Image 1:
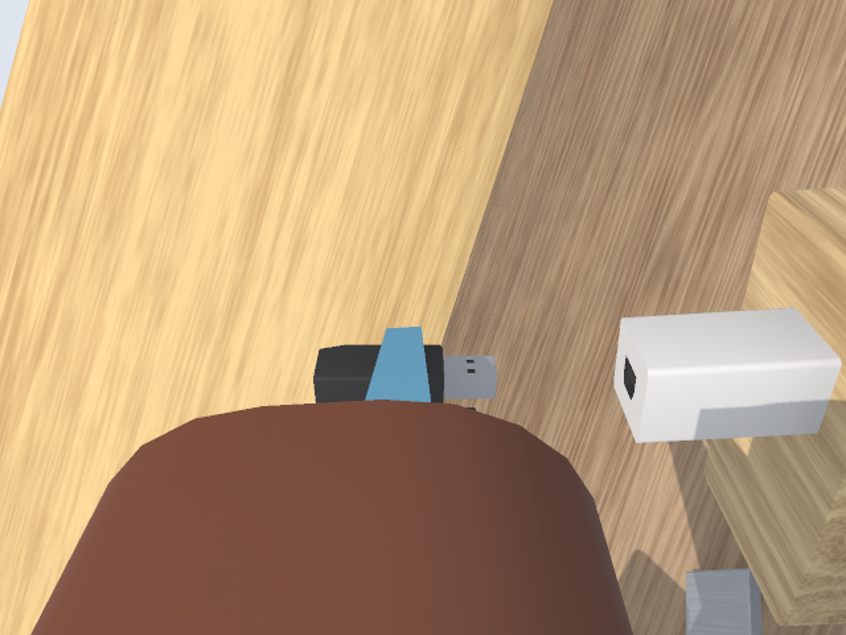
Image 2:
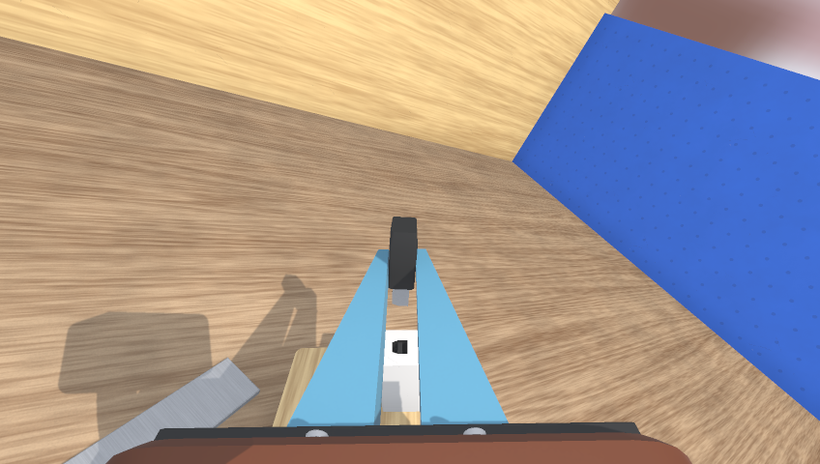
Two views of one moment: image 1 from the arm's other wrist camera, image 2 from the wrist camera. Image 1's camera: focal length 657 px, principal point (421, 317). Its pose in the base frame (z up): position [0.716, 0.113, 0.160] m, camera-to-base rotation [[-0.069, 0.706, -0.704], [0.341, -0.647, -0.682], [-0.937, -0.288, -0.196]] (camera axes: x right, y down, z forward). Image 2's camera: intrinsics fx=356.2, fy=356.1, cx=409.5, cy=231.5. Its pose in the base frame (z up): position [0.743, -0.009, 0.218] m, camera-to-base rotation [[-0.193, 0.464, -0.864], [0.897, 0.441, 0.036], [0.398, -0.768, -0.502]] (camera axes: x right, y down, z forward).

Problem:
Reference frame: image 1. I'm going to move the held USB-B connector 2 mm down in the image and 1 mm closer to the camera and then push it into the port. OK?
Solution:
No. Tilt the held USB-B connector's rear end 3° down in the image and 3° farther from the camera, pivoting on its tip. Then make that move, and push it straight in.
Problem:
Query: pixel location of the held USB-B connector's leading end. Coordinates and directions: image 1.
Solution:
(494, 378)
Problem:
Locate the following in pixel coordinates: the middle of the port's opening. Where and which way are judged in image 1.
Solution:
(629, 379)
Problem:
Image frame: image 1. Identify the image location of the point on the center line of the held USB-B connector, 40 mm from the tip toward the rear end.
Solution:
(321, 379)
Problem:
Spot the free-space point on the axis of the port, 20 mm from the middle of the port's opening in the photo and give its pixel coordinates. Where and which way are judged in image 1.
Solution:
(541, 384)
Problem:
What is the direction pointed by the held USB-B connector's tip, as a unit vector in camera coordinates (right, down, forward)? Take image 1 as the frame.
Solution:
[1.00, 0.00, 0.01]
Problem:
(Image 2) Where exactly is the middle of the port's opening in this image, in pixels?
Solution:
(399, 346)
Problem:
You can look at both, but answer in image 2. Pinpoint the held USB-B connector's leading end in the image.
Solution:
(400, 299)
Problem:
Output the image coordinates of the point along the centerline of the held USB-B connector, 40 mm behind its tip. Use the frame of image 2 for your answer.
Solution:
(404, 225)
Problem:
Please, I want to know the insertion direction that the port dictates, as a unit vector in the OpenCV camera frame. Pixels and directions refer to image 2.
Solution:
[0.01, 0.84, 0.55]
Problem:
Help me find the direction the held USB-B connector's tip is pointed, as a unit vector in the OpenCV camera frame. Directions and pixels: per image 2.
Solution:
[-0.06, 0.83, 0.55]
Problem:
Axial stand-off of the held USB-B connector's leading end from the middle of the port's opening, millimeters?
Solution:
30 mm
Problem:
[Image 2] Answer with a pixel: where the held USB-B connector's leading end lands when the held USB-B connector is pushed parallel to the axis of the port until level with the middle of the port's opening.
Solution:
(401, 344)
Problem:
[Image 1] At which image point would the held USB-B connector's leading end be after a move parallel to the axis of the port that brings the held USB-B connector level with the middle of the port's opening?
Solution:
(627, 371)
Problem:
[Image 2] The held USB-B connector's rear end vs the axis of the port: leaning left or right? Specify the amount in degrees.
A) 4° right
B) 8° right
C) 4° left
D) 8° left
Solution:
A
